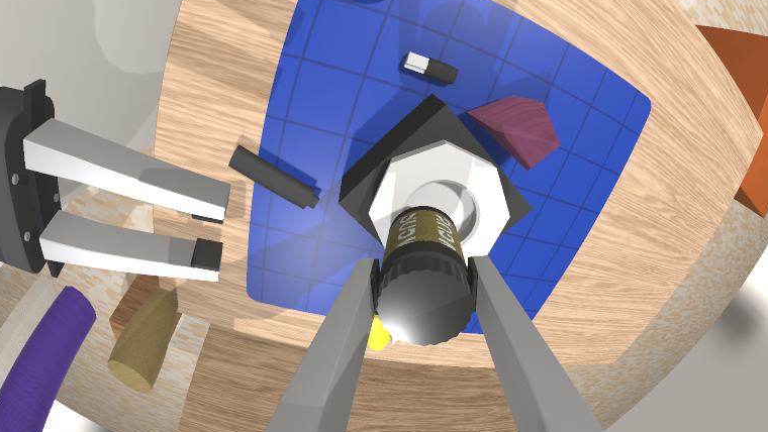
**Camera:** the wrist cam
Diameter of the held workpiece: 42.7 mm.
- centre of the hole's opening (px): [441, 217]

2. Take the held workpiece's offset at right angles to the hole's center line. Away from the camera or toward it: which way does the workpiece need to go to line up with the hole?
toward
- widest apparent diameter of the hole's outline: 73 px
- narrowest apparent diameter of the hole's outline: 66 px
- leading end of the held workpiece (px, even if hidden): [422, 237]
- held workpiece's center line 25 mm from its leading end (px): [423, 255]
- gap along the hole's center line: 6.4 mm
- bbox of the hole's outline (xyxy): [405, 182, 477, 249]

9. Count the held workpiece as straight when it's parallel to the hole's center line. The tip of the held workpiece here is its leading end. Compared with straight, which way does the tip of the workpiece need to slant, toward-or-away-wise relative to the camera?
Toward the camera

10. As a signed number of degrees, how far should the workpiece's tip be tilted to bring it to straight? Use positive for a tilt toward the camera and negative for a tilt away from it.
+2°
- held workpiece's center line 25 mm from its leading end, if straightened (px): [425, 257]
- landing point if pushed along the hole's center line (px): [422, 232]
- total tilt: 3°
